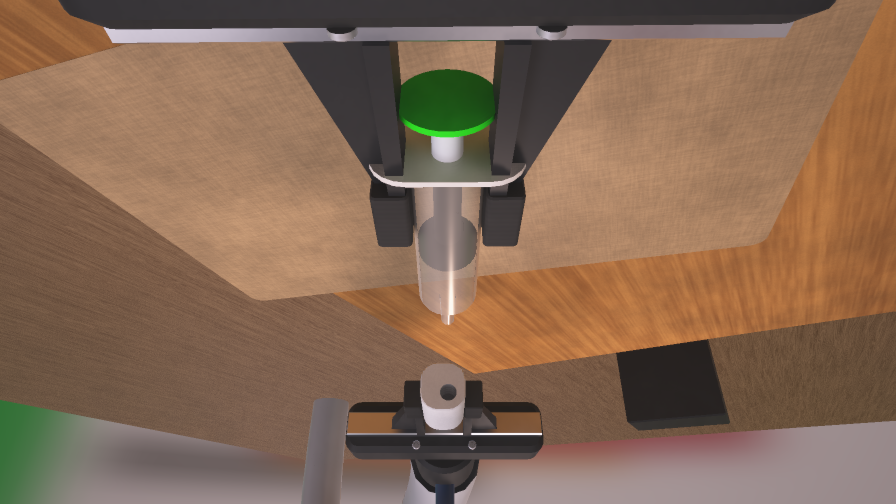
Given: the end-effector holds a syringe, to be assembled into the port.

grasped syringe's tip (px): (447, 319)
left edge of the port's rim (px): (439, 392)
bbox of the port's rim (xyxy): [440, 383, 456, 400]
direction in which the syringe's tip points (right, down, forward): [0.01, 0.63, 0.78]
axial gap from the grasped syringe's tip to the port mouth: 69 mm
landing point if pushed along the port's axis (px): (448, 380)
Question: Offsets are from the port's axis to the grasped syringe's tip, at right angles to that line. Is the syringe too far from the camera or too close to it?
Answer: Too far from the camera, by 5 mm.
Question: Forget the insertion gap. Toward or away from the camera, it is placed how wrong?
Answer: Too far away from the camera
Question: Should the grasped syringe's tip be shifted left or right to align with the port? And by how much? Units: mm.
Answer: 0 mm
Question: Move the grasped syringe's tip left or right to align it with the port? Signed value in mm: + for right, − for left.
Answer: 0
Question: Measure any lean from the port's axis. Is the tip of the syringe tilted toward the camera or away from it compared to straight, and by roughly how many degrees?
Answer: Toward the camera, 6°
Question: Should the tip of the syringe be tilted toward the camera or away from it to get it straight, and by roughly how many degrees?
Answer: Away from the camera, 6°
